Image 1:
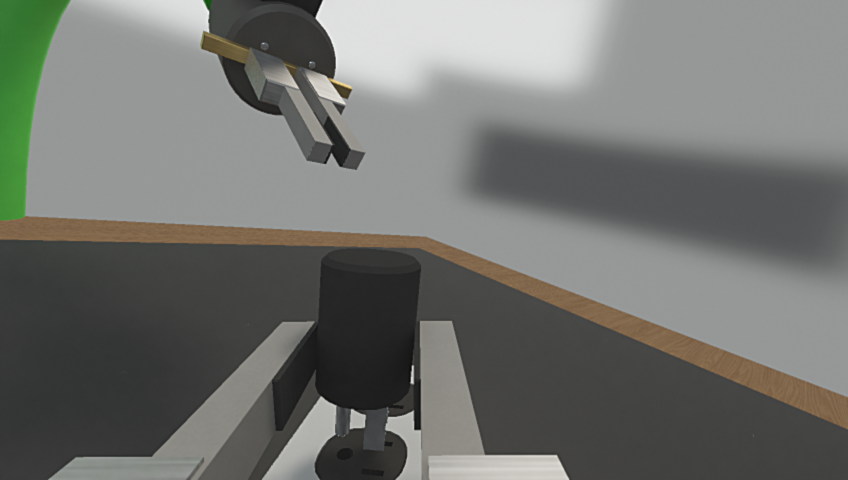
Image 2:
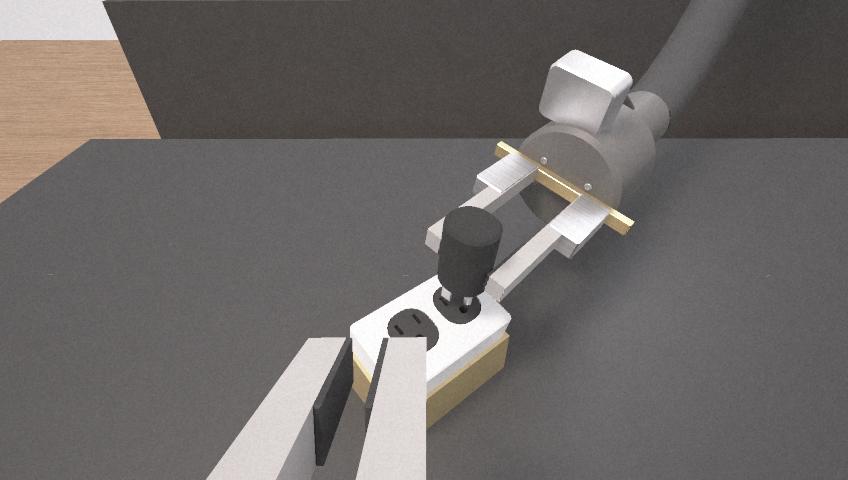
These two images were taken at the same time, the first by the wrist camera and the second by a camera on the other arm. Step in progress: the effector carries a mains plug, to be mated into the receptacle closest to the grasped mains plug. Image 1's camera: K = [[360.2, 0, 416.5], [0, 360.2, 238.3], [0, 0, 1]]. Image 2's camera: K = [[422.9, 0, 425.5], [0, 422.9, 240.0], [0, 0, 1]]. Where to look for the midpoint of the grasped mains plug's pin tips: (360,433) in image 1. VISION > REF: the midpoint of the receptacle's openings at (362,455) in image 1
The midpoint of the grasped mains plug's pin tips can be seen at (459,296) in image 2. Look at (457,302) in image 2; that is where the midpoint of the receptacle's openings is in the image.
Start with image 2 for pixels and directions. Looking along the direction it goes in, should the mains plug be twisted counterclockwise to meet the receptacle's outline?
No.
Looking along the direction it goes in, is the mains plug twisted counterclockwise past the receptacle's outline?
Yes.
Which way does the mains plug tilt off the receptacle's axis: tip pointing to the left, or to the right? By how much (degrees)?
5° right
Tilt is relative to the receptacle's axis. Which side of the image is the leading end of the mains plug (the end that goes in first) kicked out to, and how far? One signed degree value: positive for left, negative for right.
-5°
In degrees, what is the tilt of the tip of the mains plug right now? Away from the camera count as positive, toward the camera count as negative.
-3°
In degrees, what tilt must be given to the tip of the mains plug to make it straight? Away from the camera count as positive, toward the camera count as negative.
+3°
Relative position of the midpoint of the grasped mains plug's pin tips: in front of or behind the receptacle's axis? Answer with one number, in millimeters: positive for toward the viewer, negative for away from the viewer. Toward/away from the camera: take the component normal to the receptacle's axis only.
0.7
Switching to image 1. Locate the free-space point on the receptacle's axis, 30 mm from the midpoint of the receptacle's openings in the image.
(359,369)
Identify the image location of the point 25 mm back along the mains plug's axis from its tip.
(365,361)
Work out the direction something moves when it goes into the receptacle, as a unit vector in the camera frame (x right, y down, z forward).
[0.00, 0.99, 0.14]
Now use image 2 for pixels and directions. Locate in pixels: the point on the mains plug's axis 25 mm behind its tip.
(464,268)
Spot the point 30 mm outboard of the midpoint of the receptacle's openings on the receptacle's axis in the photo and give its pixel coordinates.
(466,272)
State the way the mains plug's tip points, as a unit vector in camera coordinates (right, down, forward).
[-0.06, 0.71, 0.70]
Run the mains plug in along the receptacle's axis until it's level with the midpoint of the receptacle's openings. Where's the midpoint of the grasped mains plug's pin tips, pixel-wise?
(457,303)
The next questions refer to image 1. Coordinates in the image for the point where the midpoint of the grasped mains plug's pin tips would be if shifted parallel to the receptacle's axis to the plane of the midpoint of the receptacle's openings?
(360,454)
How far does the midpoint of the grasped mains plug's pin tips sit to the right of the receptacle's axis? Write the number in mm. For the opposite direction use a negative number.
-0.5
